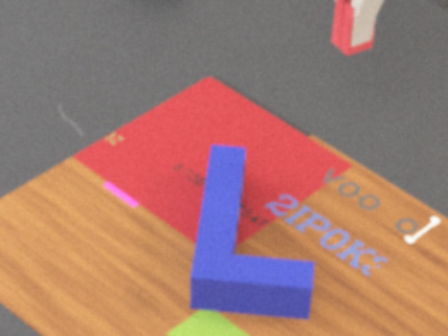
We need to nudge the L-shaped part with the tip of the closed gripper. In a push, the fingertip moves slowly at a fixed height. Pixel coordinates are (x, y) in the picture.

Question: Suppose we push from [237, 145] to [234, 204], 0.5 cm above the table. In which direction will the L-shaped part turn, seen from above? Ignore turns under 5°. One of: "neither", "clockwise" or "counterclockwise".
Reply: neither
